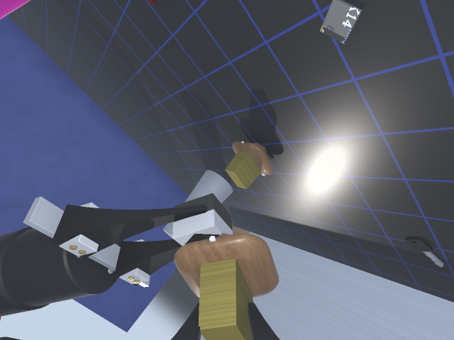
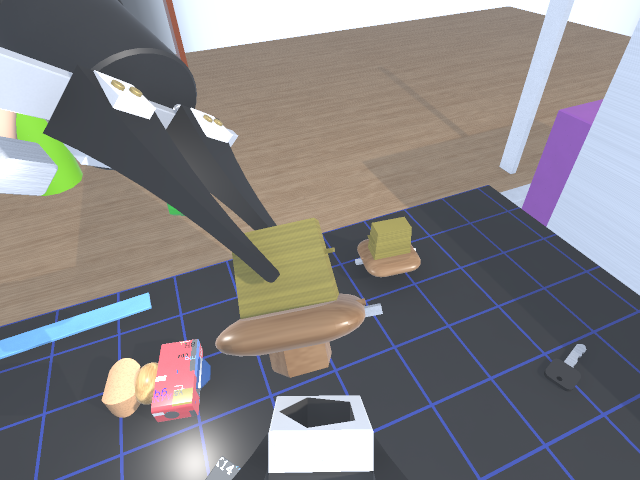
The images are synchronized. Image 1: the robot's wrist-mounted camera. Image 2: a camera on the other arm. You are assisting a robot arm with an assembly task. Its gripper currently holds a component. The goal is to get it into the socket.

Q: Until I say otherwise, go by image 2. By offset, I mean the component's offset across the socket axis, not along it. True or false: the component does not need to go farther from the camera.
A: True
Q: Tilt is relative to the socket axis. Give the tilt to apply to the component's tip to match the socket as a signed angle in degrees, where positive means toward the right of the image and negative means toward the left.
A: -12°
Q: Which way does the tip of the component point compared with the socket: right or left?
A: Right
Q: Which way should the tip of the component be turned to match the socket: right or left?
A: Left
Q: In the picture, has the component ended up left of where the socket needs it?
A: Yes
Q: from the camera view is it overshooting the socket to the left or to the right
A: to the left
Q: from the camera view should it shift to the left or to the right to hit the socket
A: to the right
